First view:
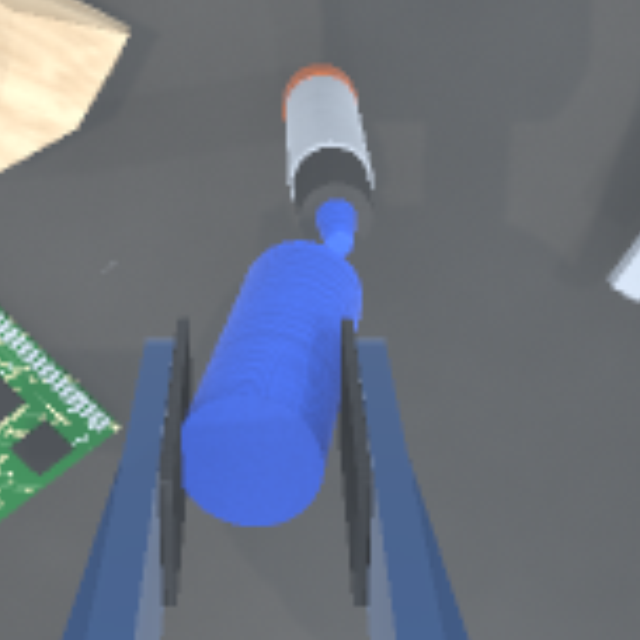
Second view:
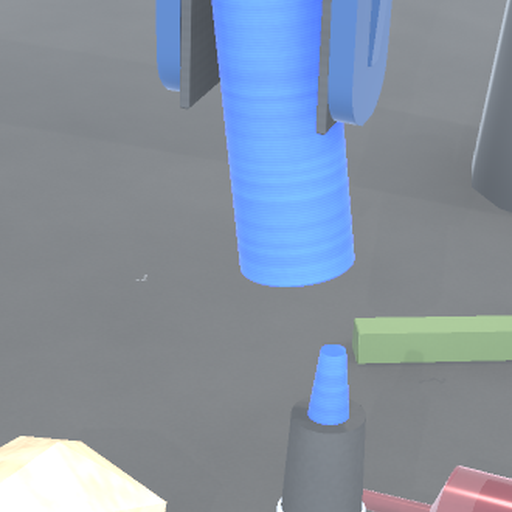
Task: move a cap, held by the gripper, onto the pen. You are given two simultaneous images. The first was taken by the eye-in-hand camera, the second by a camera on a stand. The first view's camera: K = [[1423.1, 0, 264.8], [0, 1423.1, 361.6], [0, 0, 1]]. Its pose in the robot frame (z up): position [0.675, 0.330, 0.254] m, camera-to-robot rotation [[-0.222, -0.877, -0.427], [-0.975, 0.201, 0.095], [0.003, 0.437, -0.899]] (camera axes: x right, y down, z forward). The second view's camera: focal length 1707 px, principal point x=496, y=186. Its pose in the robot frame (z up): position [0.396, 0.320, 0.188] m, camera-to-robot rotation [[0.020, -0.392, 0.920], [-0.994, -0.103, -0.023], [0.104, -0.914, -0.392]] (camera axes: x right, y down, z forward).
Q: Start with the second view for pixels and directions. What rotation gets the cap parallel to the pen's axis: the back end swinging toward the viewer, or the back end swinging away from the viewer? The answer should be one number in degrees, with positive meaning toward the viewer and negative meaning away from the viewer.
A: 3
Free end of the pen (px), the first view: x=339, y=244
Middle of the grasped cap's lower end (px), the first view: x=302, y=295
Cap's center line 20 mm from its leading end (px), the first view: x=281, y=363
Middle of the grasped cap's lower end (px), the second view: x=297, y=264
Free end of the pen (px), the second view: x=333, y=350
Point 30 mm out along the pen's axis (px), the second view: x=348, y=150
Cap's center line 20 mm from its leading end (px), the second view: x=284, y=124
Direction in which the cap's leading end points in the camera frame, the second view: [0.04, 0.93, 0.36]
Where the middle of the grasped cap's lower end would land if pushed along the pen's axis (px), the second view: x=292, y=349
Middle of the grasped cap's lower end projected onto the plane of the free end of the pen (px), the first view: x=300, y=258
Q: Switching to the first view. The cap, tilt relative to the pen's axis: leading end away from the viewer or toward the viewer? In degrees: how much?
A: Away, 1 degree
